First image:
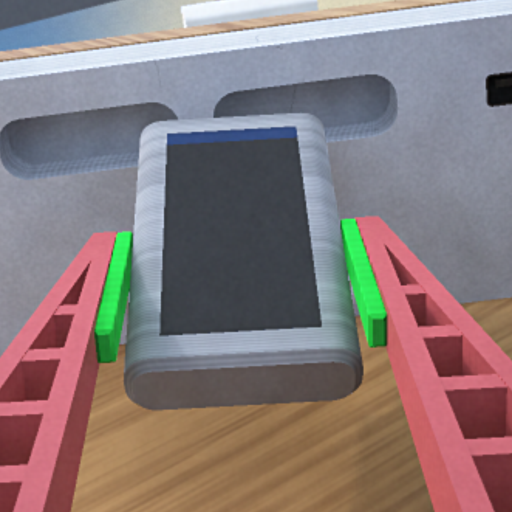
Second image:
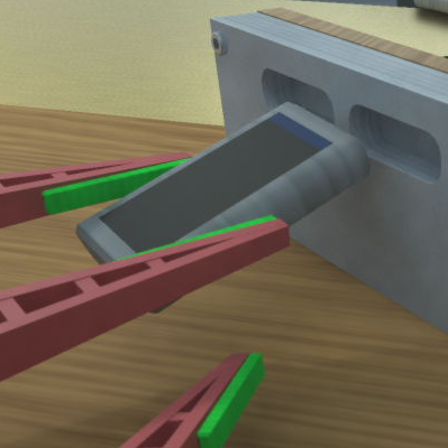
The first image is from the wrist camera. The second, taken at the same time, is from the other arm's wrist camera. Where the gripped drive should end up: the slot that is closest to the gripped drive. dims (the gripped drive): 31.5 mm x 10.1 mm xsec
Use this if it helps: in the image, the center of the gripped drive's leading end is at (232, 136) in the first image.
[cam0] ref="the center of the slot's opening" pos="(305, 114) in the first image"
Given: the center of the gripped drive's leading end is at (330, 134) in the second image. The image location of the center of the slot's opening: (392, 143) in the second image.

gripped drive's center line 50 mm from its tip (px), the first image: (242, 356)
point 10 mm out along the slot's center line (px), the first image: (310, 131)
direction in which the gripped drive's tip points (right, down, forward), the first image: [-0.03, -0.63, 0.78]
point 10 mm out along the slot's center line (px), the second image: (355, 152)
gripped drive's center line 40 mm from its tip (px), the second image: (176, 230)
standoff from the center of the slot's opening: 7.4 mm
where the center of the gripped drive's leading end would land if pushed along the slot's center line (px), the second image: (357, 128)
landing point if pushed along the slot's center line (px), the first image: (231, 124)

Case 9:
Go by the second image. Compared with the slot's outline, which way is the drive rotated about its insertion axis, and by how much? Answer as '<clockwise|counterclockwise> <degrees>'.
clockwise 4

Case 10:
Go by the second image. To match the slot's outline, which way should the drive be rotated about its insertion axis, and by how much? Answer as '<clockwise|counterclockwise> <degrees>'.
counterclockwise 4

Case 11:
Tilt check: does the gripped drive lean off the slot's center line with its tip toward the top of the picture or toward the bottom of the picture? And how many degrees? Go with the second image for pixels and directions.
up, 16°

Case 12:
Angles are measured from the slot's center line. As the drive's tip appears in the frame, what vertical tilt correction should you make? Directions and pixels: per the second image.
Tip tilted down

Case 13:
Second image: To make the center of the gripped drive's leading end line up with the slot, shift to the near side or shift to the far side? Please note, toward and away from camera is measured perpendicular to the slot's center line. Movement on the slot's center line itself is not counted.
near side

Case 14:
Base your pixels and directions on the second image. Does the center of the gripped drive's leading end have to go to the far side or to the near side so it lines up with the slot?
near side

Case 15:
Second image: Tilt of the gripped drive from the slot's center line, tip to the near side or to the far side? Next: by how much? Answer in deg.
near side, 9°

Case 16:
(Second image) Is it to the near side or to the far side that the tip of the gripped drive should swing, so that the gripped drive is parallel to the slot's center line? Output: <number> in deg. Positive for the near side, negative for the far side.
-9

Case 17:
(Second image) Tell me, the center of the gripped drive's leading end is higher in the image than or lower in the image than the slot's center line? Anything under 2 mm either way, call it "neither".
higher

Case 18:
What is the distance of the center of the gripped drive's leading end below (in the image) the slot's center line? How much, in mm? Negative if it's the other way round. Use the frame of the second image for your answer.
-5.0

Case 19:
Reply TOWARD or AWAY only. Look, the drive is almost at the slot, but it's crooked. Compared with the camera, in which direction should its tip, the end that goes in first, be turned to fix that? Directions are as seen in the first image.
AWAY

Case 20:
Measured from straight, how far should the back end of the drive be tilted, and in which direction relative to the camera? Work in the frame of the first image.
18°, toward the camera
